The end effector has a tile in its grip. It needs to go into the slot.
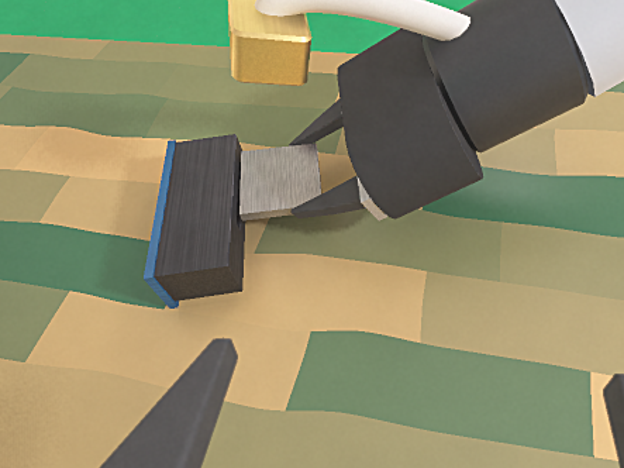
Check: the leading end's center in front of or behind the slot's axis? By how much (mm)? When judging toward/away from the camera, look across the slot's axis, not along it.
Unclear from this view: somewhere between 7.0 mm in front and 8.0 mm behind. A closer look or another angle would help.
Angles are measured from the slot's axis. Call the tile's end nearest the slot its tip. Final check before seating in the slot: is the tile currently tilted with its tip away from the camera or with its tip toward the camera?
It is tilted with its tip 3° toward the camera.
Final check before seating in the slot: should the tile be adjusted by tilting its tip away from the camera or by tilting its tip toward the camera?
It should be adjusted by tilting its tip 3° away from the camera.
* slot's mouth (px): (240, 193)
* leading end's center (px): (241, 184)
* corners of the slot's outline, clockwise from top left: (240, 158), (243, 166), (240, 230), (237, 223)
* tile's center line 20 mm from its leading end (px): (274, 180)
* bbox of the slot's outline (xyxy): [237, 158, 243, 230]
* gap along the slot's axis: 2.0 mm
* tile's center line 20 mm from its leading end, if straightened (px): (273, 180)
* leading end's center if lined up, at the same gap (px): (243, 192)
